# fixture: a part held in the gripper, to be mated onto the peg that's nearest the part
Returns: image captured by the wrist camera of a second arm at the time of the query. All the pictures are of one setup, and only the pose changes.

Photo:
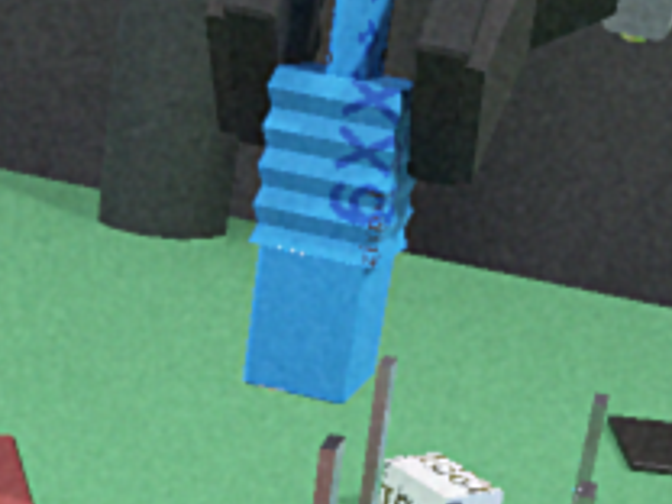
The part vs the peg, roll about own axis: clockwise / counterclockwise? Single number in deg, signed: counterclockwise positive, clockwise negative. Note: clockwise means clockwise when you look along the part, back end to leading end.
-3

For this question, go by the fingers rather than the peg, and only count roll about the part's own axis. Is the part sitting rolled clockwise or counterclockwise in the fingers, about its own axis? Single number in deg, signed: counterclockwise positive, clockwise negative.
-3
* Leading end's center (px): [310, 378]
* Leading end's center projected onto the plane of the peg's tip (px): [304, 434]
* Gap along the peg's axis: 7 mm

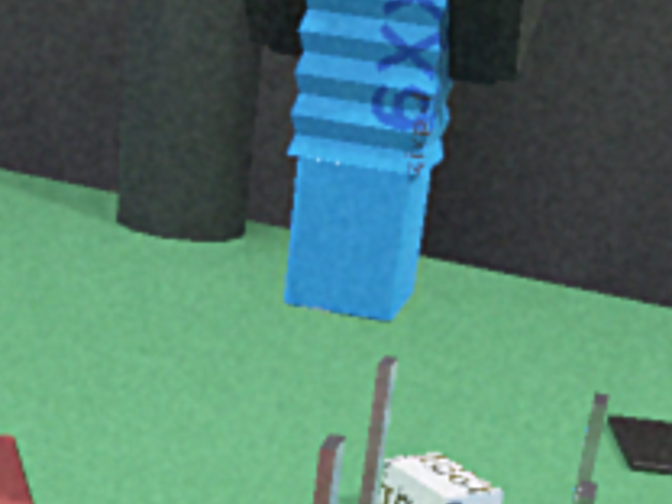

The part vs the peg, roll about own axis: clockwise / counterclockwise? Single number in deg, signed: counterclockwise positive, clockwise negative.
0
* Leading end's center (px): [350, 298]
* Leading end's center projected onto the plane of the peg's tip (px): [332, 442]
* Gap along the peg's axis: 18 mm

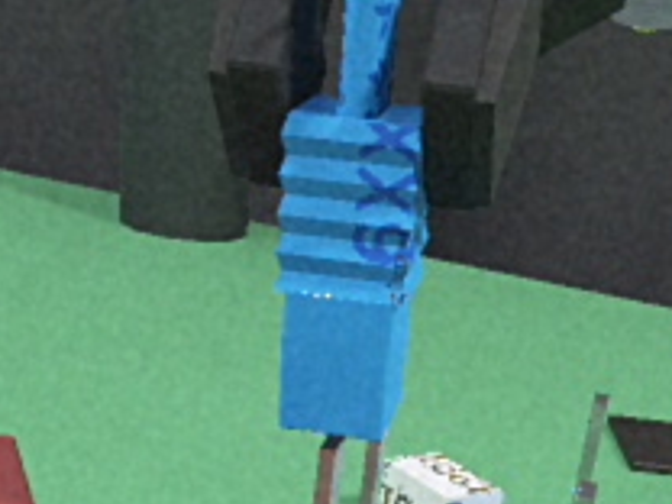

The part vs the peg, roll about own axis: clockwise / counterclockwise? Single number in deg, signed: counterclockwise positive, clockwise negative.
1

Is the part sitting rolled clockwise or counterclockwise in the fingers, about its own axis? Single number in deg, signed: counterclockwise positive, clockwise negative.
1
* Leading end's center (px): [340, 412]
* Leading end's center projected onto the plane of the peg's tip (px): [336, 445]
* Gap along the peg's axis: 4 mm

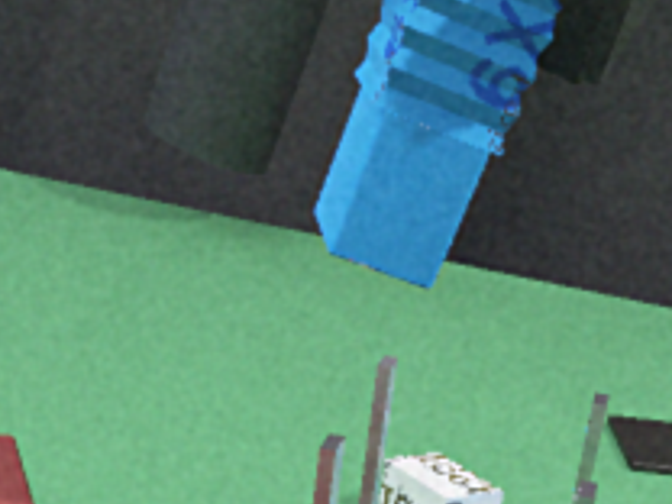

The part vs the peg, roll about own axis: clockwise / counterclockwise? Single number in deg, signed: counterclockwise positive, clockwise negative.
20
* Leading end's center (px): [370, 250]
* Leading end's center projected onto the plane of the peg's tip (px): [345, 444]
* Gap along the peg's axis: 24 mm

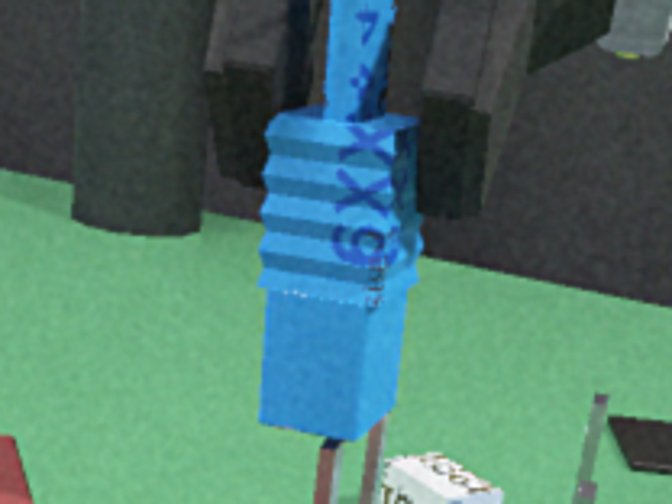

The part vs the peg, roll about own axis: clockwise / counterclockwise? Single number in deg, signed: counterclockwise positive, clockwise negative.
-7

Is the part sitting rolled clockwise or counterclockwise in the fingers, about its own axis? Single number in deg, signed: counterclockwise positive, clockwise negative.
-9
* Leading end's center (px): [328, 415]
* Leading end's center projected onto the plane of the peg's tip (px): [325, 438]
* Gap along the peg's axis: 3 mm

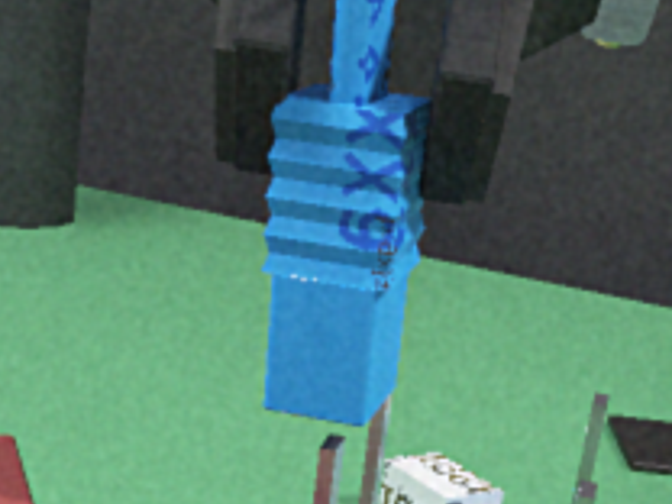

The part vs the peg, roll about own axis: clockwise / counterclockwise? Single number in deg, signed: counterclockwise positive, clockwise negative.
-4

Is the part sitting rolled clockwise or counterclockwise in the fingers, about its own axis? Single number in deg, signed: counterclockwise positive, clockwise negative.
-12
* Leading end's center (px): [331, 398]
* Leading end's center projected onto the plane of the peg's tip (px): [326, 438]
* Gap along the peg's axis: 5 mm

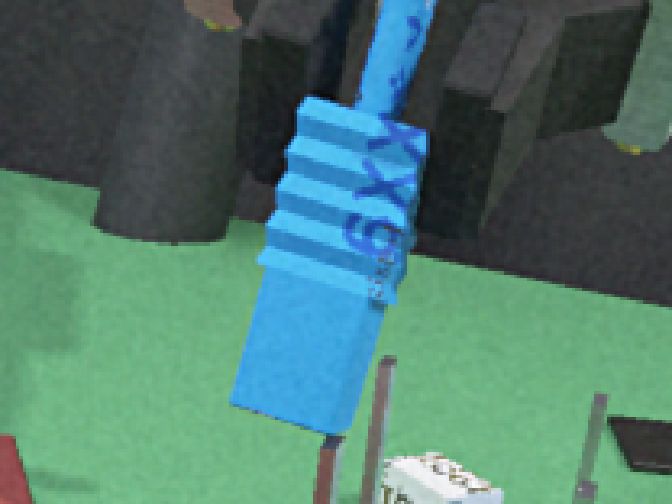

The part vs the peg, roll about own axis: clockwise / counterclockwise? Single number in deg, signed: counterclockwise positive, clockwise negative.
0

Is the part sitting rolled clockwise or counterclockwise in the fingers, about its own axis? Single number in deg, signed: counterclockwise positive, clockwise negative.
0
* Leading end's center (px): [291, 417]
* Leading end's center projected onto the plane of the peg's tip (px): [289, 444]
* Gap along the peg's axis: 3 mm

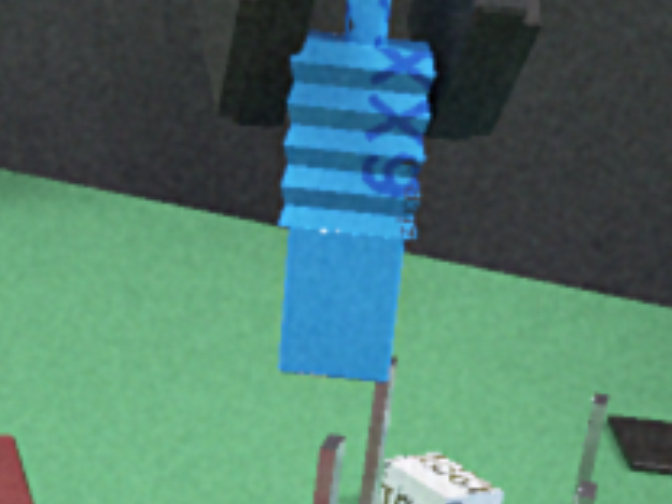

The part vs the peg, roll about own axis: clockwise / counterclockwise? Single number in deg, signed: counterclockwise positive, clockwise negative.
10

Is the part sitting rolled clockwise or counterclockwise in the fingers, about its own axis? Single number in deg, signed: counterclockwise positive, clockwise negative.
-15
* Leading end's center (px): [335, 358]
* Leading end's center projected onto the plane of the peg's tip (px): [324, 447]
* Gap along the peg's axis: 11 mm
